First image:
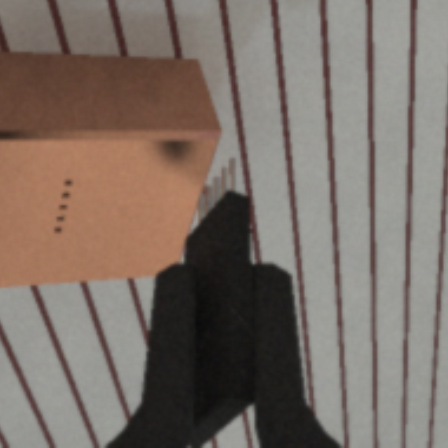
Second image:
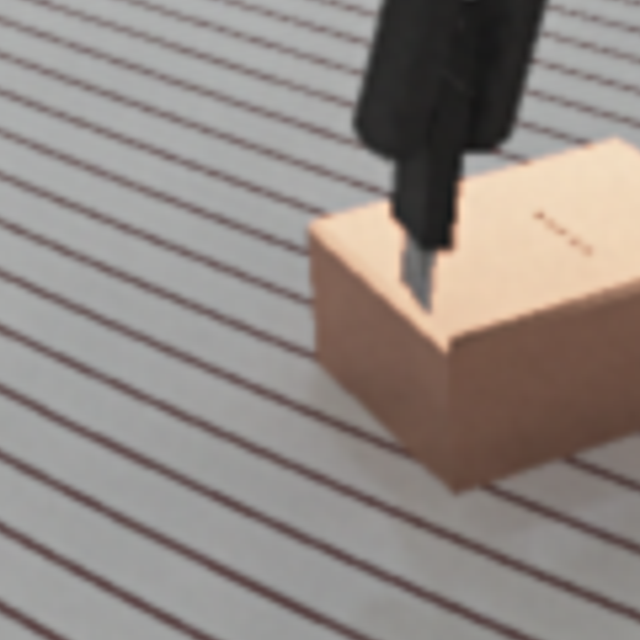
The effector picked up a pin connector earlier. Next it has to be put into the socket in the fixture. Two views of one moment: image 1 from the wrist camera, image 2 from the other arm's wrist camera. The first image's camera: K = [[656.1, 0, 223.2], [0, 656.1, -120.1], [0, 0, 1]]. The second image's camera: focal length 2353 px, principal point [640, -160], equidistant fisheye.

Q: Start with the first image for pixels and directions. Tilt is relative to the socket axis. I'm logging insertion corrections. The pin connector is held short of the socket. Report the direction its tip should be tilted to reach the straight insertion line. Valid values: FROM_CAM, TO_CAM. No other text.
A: FROM_CAM
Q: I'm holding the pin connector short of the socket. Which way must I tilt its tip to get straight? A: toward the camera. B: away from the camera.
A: B
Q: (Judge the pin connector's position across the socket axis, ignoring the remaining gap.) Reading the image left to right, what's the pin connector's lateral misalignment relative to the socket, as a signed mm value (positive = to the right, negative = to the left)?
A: +24 mm
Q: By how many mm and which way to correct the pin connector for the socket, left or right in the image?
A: 24 mm left
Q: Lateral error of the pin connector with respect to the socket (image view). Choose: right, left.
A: Right
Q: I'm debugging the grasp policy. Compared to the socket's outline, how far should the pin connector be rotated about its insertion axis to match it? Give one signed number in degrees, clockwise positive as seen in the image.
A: -14°
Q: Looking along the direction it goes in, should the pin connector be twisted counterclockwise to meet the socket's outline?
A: Yes.
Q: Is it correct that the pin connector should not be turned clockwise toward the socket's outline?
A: Yes
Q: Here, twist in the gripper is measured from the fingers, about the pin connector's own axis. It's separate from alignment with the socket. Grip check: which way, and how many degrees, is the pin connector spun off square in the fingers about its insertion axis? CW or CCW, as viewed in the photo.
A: CW 29°
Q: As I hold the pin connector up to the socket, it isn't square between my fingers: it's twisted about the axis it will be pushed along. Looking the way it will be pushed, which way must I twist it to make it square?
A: Counterclockwise
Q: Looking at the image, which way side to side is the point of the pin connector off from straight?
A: Right
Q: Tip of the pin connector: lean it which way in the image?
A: Left
